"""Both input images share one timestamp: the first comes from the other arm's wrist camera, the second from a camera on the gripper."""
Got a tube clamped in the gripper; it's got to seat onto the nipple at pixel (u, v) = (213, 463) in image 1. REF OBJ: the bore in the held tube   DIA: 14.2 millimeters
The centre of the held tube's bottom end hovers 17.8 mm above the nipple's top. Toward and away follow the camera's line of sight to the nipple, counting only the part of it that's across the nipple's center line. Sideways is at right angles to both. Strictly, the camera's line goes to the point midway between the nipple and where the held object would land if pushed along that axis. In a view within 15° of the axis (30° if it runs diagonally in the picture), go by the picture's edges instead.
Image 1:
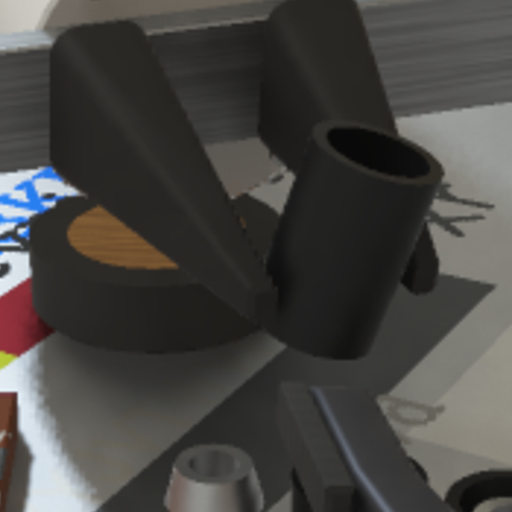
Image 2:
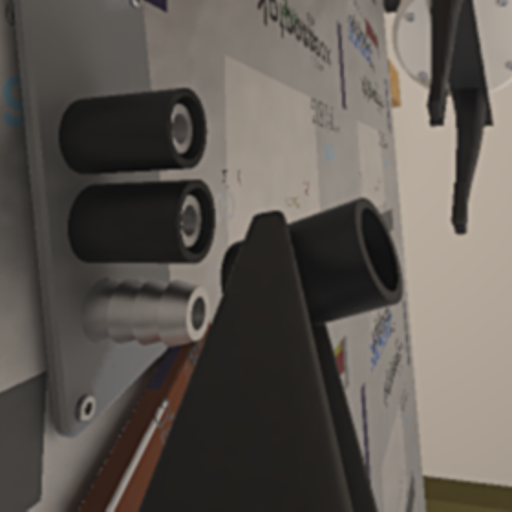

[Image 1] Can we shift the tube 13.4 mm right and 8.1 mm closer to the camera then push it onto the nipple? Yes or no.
No. That move goes the wrong way. Swing the tube's rear end 18.2° left, pivoting on its leading end. Move the tube 13.4 mm left and 8.1 mm closer to the camera. Then slide it straight on.
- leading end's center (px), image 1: (310, 324)
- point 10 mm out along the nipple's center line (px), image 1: (212, 401)
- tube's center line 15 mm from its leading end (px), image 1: (346, 232)
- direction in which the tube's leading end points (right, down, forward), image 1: [-0.24, 0.87, 0.44]
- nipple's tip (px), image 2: (198, 313)
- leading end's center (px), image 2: (248, 289)
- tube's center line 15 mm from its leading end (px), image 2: (316, 268)
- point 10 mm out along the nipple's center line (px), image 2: (240, 314)
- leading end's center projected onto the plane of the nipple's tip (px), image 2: (166, 287)
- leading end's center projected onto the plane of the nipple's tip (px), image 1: (309, 435)
